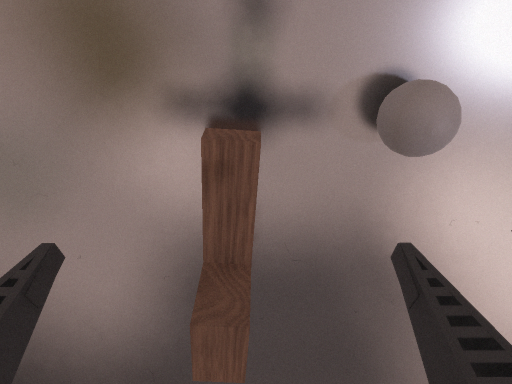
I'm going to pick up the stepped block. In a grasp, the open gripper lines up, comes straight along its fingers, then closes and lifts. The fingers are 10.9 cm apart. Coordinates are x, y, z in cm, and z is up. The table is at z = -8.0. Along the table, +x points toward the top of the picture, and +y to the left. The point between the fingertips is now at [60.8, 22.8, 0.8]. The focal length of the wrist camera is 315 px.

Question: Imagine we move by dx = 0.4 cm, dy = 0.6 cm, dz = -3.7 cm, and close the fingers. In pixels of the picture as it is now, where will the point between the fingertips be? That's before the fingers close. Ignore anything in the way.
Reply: [219, 185]

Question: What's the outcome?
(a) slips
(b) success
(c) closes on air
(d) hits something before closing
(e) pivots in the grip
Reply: c

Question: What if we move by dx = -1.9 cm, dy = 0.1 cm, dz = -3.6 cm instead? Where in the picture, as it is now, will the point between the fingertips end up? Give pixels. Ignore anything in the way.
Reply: [232, 230]

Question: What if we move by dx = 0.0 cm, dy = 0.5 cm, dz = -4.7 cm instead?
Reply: [224, 182]

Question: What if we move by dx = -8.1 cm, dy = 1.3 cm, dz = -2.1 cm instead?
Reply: [211, 344]

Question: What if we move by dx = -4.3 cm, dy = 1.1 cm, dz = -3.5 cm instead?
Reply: [214, 271]
